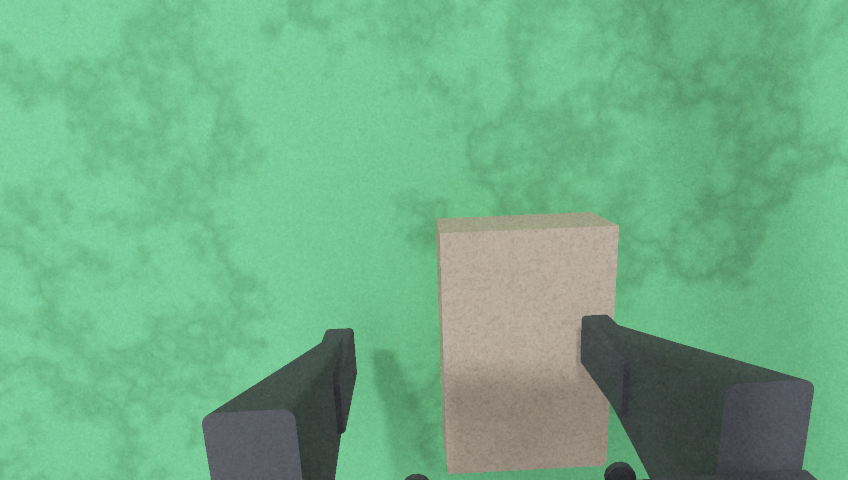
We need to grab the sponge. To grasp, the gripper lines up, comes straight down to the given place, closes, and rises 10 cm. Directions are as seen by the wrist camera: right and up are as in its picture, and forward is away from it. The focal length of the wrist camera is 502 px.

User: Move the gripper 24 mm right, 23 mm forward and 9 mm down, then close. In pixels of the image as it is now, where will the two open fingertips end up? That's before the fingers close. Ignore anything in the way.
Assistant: (431, 362) and (626, 351)

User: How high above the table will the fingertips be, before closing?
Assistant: 22 mm

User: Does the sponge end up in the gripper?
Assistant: Yes.

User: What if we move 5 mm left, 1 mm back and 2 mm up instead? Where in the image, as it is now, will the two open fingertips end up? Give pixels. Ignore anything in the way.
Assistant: (340, 345) and (566, 333)

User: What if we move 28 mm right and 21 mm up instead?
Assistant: (446, 282) and (670, 271)
